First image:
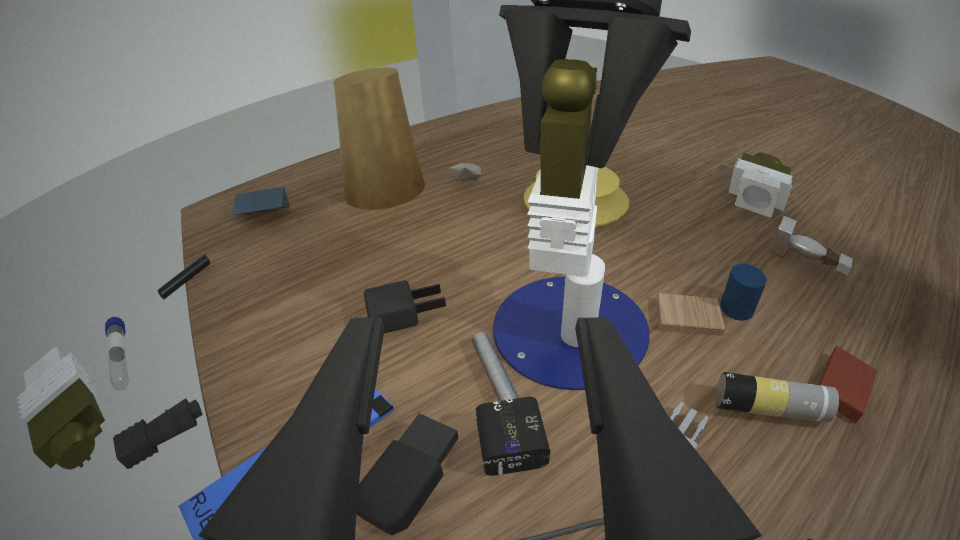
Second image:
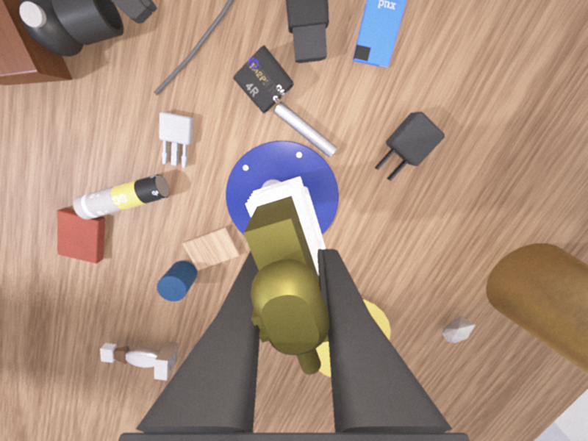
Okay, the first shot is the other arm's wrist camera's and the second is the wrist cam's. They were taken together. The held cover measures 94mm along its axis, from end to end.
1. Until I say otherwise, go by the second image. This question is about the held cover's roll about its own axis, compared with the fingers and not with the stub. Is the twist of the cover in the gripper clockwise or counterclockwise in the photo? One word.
counterclockwise

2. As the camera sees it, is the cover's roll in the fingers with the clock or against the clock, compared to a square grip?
against the clock

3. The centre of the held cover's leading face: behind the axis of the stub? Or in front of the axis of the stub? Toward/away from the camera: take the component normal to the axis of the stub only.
behind

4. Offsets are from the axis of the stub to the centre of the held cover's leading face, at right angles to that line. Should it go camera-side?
Yes.

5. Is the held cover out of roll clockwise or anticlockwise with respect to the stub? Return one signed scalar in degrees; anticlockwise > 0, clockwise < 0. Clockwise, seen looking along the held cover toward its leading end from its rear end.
4

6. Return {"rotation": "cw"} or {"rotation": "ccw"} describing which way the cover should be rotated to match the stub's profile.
{"rotation": "cw"}

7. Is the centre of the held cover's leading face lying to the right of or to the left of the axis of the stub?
right

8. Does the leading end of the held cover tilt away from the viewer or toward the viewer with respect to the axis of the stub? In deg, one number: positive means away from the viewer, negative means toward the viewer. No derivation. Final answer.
0

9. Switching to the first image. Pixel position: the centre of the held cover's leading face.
(563, 252)

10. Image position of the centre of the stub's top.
(586, 265)

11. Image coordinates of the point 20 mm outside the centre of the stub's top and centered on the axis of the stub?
(589, 230)

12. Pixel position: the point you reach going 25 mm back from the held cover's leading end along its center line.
(565, 209)

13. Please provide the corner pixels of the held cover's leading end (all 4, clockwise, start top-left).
(541, 230), (594, 237), (588, 277), (528, 269)

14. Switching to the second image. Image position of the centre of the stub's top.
(269, 213)

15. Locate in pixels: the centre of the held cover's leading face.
(292, 219)

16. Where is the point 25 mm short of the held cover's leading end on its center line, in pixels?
(292, 234)

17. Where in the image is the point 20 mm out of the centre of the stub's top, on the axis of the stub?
(266, 224)

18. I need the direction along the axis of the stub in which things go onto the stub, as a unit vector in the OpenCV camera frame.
[0.00, -0.33, 0.94]

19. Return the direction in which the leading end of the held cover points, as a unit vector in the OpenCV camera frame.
[0.00, -0.33, 0.94]

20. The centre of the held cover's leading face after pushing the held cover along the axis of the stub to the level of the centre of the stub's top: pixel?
(292, 219)

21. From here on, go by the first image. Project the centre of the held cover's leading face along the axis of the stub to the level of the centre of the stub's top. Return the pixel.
(563, 252)
